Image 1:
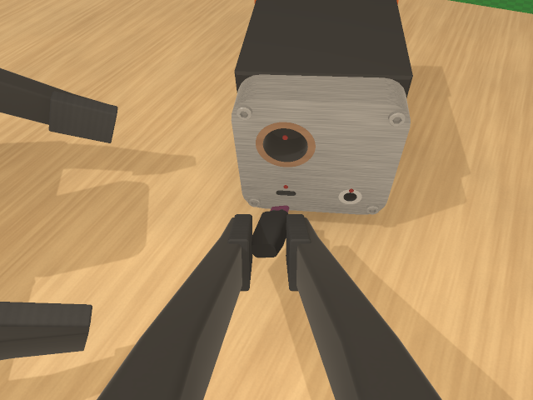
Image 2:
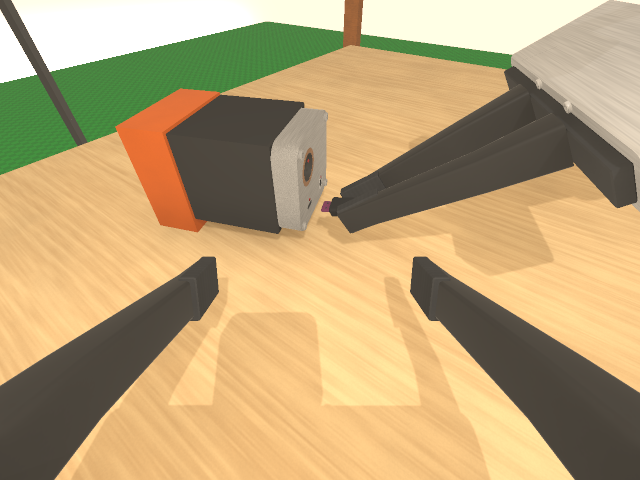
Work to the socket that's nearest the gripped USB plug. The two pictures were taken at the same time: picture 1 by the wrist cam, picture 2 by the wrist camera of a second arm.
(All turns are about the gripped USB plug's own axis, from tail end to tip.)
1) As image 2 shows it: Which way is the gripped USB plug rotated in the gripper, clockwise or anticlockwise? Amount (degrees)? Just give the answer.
17° anticlockwise

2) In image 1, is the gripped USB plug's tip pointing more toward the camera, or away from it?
away
